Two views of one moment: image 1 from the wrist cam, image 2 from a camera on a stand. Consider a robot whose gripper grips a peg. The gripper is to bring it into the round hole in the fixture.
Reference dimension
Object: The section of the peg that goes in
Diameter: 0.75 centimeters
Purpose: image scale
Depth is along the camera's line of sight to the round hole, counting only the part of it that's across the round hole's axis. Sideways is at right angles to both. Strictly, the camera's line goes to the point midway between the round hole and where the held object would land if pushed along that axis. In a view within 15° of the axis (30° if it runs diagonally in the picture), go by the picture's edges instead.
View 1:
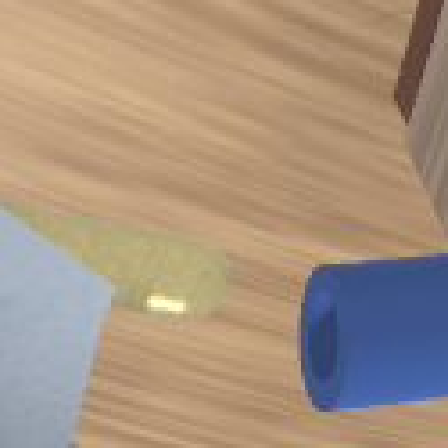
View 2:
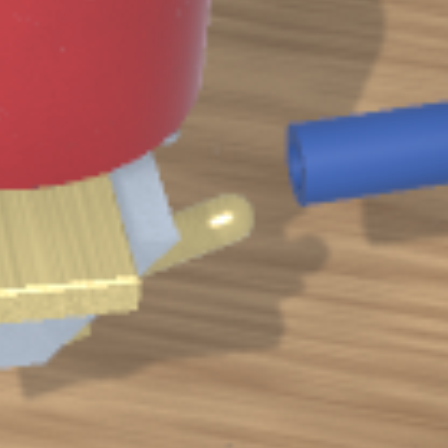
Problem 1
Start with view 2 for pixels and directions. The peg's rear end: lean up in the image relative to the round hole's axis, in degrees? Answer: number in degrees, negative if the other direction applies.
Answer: -12
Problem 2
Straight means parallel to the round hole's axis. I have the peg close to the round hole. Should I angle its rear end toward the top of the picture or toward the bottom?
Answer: Top
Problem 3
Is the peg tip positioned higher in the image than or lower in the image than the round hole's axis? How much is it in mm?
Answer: 6 mm lower
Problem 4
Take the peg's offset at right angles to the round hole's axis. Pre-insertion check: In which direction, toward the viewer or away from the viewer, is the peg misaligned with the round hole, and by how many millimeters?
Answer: Away from the viewer, 5 mm
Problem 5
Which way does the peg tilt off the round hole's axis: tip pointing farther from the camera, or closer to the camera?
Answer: Closer
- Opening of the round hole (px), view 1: (322, 338)
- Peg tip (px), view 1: (228, 285)
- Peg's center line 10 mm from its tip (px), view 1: (115, 265)
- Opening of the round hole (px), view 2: (295, 165)
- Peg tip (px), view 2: (252, 209)
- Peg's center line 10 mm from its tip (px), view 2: (191, 232)
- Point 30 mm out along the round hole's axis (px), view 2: (101, 193)
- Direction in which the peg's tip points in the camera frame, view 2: [0.93, -0.35, 0.00]
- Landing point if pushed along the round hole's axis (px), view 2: (295, 203)
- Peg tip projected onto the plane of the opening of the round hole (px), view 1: (302, 280)
